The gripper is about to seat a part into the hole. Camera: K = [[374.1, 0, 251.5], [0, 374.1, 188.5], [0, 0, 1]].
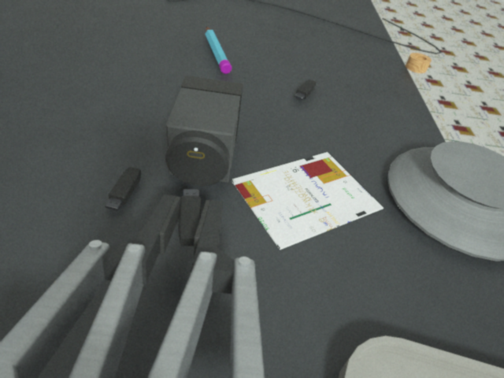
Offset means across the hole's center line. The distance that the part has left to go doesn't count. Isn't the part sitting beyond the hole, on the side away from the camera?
No
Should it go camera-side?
No.
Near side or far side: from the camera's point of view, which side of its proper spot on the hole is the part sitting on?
Near side
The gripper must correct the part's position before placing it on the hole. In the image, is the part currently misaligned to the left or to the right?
To the right
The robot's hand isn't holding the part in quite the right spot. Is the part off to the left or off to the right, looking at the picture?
It's off to the right.
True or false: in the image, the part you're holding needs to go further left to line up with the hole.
True
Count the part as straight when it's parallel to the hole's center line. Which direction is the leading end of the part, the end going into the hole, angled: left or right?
left
